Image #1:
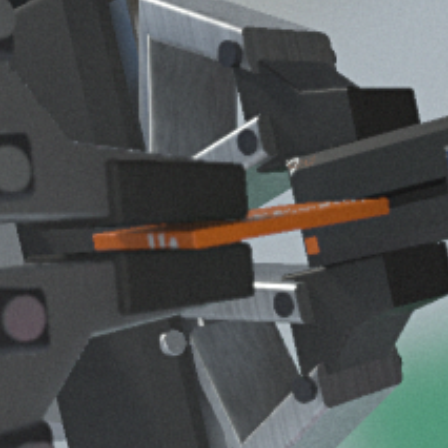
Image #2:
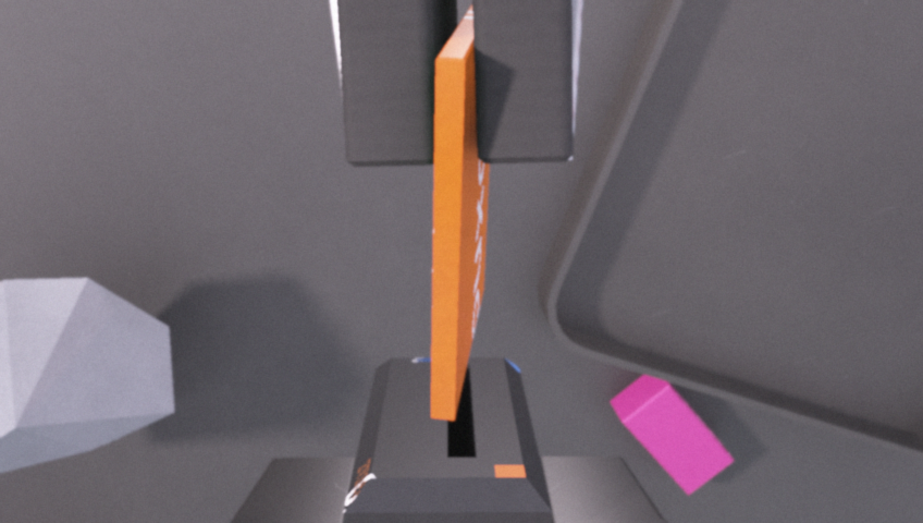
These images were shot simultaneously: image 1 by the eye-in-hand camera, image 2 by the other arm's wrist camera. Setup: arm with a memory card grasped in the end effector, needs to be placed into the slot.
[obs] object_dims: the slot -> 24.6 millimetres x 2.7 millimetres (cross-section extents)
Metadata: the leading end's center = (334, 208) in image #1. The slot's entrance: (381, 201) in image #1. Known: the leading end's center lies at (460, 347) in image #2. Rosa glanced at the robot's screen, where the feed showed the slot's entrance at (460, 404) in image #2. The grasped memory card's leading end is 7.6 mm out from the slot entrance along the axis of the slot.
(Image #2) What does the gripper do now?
Swing the memory card's back end 13.7° farther from the camera, pivoting on its leading end. Roll it 8.2° counterclockwise, as seen from its back end. Move the memory card 3 mm farther from the camera. Then guide it straight in.

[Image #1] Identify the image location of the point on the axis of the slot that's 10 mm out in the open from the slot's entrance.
(342, 205)

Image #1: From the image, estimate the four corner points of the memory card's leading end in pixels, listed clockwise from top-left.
(284, 204), (388, 198), (390, 213), (286, 217)

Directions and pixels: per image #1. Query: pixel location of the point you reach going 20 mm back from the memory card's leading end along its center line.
(221, 227)

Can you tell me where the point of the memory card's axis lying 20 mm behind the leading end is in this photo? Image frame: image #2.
(466, 159)

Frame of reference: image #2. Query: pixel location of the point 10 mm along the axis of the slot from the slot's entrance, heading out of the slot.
(460, 314)

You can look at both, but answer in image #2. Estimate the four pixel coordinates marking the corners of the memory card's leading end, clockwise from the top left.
(465, 289), (483, 291), (454, 422), (430, 419)

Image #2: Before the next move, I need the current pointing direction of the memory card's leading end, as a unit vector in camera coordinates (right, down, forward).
[-0.03, 0.89, 0.46]

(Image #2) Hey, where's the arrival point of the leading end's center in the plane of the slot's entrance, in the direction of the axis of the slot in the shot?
(460, 417)

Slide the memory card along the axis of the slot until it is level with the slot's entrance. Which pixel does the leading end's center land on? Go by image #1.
(364, 205)

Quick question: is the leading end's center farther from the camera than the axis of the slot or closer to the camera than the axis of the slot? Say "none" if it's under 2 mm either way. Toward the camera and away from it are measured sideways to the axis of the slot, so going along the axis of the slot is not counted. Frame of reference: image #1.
Farther

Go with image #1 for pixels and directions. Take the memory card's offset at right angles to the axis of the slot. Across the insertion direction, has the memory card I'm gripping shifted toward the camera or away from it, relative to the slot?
It has shifted away from the camera.
